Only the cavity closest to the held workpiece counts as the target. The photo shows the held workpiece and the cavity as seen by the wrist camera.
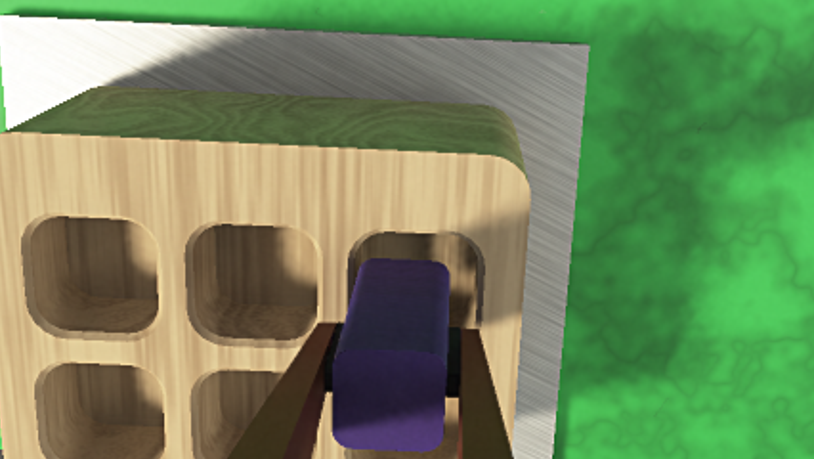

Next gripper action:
It's lined up and straight, so push it straight in.
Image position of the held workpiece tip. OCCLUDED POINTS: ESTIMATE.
(403, 301)
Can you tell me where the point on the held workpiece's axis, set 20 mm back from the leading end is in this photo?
(396, 351)
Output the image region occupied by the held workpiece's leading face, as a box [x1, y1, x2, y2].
[357, 257, 450, 344]
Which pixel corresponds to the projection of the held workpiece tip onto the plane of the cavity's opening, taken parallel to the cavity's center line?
(403, 298)
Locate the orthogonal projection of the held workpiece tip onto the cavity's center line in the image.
(415, 295)
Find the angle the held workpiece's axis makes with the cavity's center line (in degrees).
0 deg
